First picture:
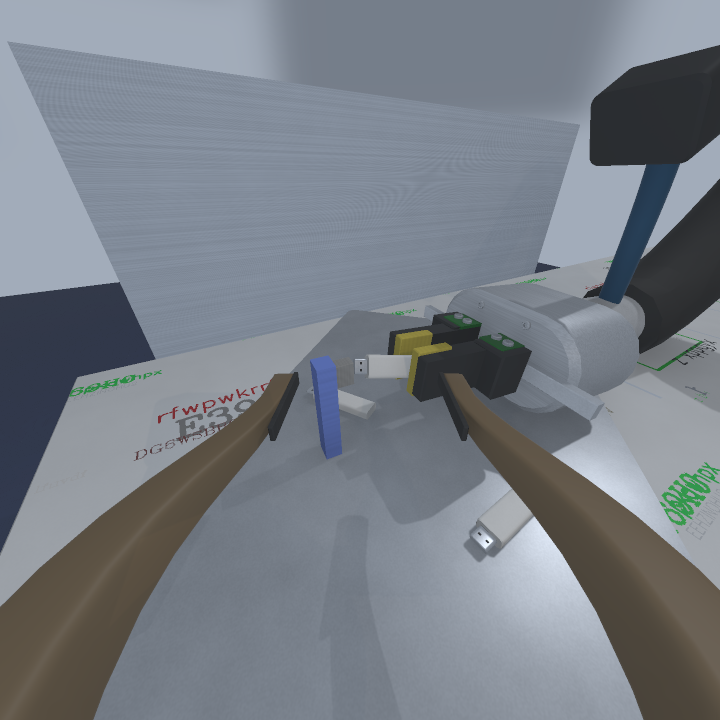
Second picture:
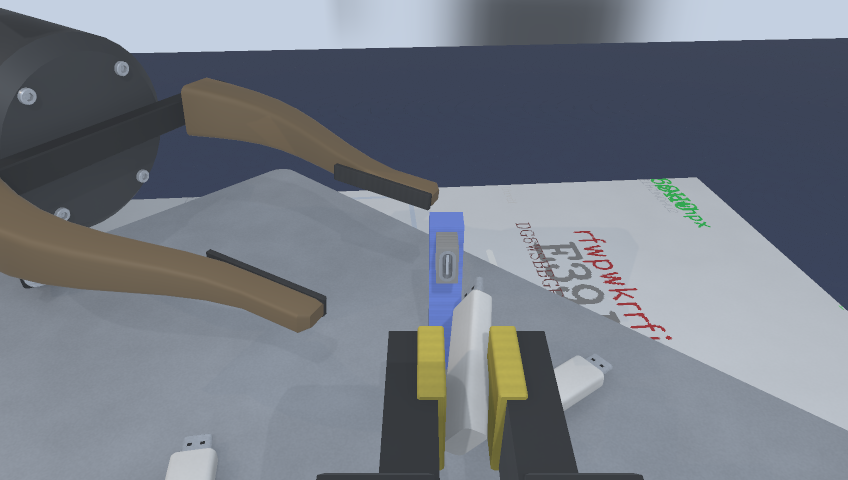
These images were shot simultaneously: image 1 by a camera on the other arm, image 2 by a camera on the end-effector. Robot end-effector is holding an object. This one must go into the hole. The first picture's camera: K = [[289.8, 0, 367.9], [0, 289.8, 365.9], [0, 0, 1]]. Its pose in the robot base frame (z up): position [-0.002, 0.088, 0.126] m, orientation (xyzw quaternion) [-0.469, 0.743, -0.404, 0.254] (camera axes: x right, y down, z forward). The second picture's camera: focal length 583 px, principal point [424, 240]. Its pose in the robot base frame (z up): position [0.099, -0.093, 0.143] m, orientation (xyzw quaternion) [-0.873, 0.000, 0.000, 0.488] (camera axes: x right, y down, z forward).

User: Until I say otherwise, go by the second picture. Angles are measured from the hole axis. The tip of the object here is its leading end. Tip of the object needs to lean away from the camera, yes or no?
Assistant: Yes
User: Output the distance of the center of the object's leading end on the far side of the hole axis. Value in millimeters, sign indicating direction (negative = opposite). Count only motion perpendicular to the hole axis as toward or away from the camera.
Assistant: 4.1
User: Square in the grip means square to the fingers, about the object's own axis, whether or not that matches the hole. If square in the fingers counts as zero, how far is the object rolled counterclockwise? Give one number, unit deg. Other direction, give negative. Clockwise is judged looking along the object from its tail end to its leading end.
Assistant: -29
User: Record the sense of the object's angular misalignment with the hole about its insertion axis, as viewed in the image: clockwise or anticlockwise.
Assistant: clockwise
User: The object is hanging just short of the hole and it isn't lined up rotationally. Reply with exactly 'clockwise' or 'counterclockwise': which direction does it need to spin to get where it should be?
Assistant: counterclockwise
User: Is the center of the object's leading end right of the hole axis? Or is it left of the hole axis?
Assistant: right
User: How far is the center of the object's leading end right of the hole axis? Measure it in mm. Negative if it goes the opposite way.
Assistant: 7.0
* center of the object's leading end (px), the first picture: [353, 366]
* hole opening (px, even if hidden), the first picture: [351, 370]
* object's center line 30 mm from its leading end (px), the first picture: [405, 366]
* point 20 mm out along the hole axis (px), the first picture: [388, 361]
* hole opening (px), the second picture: [447, 266]
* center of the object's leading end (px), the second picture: [473, 284]
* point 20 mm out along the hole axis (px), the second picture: [450, 309]
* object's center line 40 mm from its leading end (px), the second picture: [465, 410]
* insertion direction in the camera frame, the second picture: [0.00, -0.52, 0.85]
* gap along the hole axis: 4.4 mm
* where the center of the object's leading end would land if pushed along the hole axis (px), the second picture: [472, 275]
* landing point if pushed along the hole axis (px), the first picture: [345, 368]
